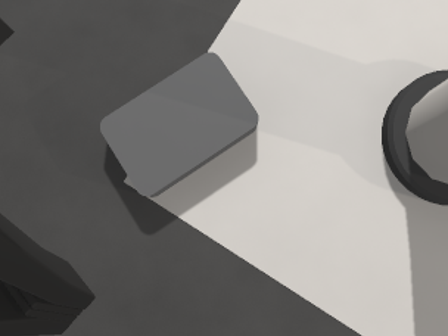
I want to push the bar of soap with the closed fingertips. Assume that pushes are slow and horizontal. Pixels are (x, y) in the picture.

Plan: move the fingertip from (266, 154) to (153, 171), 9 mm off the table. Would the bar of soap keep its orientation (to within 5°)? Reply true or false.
false
